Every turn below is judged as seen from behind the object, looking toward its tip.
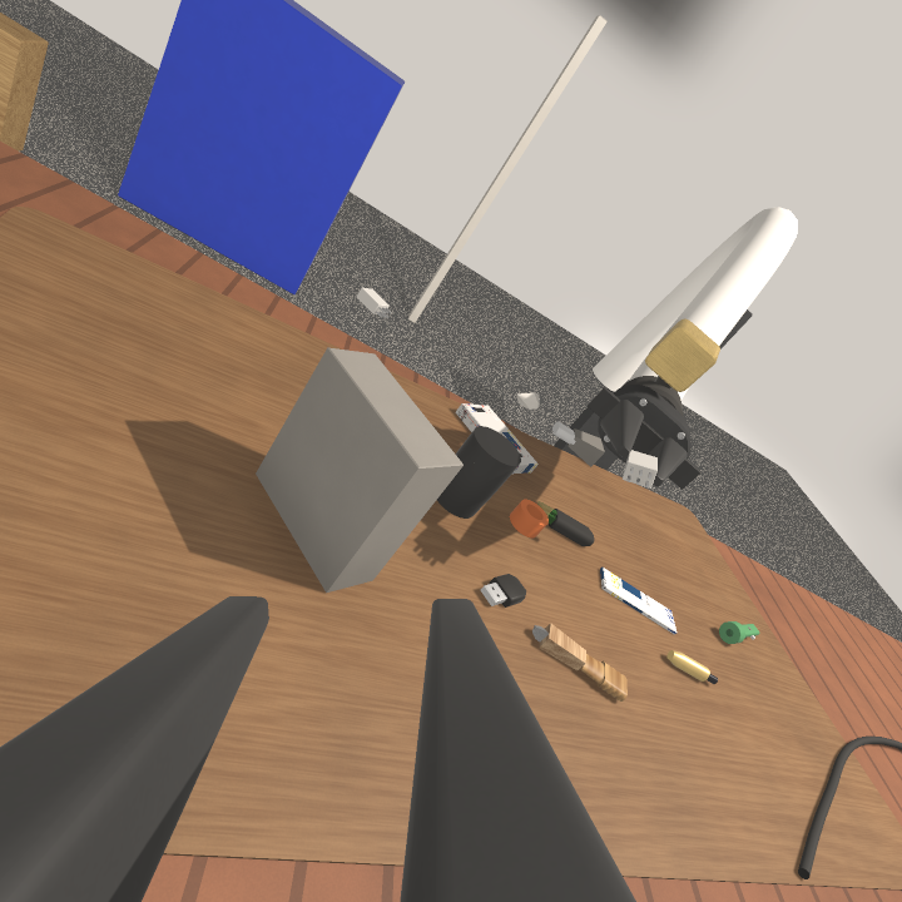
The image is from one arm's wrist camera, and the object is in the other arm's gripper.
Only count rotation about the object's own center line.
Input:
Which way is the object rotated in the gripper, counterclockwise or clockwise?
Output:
clockwise
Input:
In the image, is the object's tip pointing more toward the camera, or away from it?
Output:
toward
